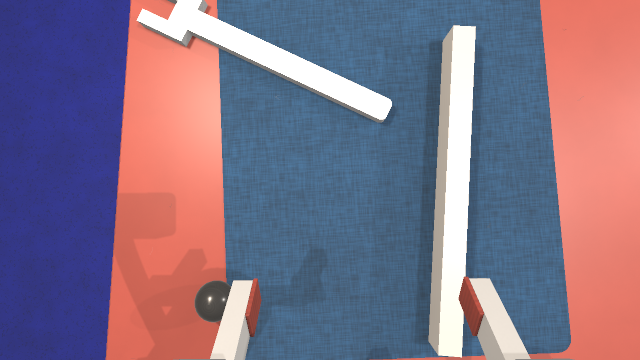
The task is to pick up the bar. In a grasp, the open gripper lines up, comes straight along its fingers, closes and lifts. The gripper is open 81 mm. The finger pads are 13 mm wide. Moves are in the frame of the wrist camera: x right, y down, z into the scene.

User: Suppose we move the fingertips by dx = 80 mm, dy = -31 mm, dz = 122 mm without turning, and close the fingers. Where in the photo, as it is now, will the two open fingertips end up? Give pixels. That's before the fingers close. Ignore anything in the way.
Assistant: [393, 197] and [502, 195]

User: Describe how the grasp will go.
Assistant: It's held firmly, and lifts cleanly.
